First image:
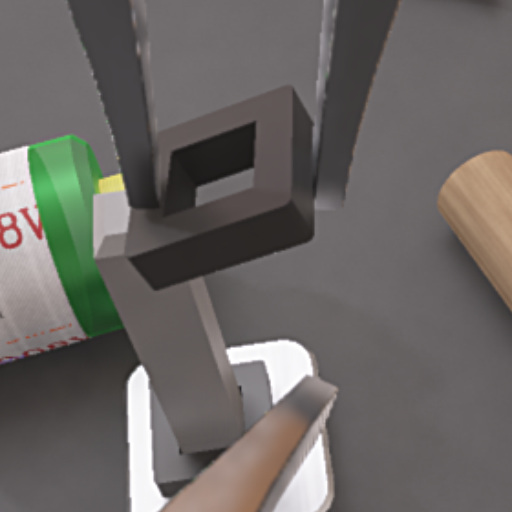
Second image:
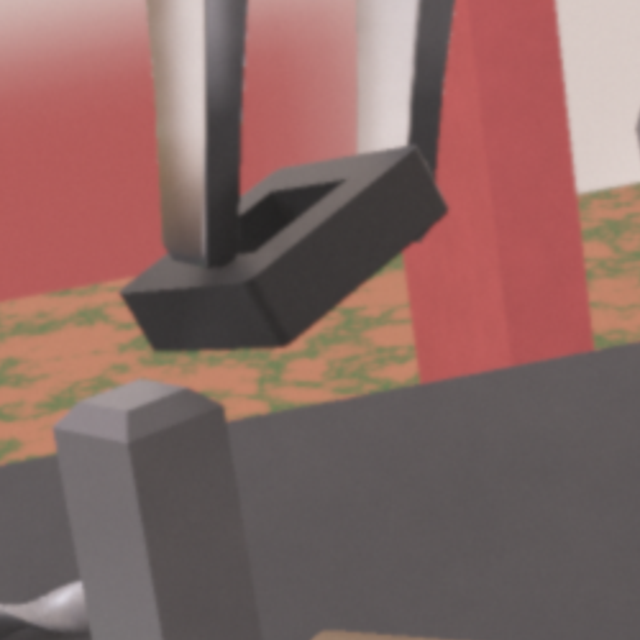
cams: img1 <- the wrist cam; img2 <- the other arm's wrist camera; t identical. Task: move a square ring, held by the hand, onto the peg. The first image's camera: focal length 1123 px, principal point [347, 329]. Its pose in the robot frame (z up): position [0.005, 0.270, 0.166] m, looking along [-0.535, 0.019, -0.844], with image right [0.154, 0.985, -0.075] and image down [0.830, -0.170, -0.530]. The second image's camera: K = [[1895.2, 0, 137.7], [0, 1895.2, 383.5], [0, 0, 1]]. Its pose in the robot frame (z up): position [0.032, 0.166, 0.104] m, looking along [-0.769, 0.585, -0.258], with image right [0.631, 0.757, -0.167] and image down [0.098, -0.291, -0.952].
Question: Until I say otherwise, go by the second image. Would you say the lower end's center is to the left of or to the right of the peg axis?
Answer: Right
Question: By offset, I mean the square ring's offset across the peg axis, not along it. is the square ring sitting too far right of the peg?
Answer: yes
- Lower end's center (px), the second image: [298, 284]
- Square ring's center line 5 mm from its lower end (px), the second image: [268, 229]
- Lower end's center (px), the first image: [236, 205]
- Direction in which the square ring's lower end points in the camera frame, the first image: [0.39, 0.59, 0.71]
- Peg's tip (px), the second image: [133, 394]
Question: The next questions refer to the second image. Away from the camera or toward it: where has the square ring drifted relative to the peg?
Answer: Away from it
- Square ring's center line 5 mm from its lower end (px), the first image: [214, 173]
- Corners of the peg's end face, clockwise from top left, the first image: [103, 194], [155, 186], [157, 227], [104, 235]
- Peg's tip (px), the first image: [130, 210]
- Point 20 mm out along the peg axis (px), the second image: [88, 137]
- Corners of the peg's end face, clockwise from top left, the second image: [79, 401], [139, 379], [188, 387], [127, 410]
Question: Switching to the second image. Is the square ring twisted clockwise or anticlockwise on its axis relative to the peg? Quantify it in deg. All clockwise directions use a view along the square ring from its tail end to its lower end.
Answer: 5° clockwise
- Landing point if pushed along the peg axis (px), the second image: [309, 355]
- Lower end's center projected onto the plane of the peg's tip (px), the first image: [244, 237]
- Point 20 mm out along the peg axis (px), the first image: [82, 87]
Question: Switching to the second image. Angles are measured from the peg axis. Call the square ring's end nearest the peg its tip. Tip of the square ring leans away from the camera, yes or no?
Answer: Yes
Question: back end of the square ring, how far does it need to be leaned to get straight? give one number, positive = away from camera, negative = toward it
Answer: +4°
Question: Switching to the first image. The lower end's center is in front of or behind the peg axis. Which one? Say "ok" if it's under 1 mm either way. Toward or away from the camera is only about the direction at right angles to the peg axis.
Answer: In front
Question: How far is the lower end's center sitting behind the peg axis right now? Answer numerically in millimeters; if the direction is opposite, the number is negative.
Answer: -9
